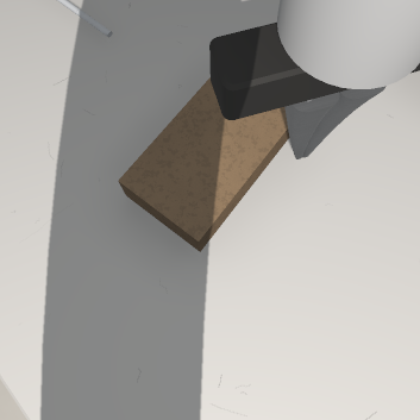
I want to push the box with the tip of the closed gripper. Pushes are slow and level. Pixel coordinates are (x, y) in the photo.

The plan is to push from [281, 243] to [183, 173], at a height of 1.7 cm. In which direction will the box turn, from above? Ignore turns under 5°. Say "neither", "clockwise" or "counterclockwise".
clockwise

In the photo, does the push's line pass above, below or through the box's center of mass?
Below it

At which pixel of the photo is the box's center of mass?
[218, 147]

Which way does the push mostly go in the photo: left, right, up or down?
left
